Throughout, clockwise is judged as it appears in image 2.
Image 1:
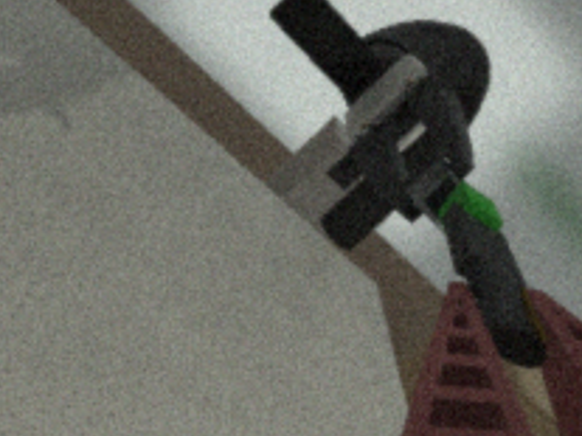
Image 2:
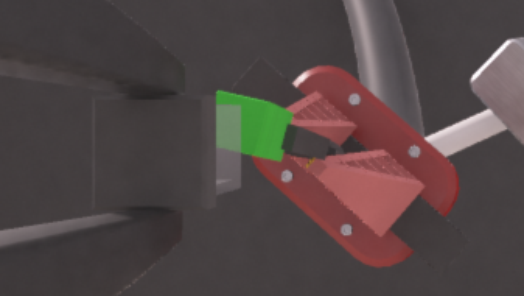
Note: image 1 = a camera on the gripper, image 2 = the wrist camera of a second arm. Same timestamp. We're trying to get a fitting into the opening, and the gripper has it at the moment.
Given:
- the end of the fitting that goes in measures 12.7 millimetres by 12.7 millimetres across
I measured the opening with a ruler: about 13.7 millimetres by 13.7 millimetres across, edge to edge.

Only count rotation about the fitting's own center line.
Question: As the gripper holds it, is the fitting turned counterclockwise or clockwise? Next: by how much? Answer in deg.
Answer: 28 degrees counterclockwise
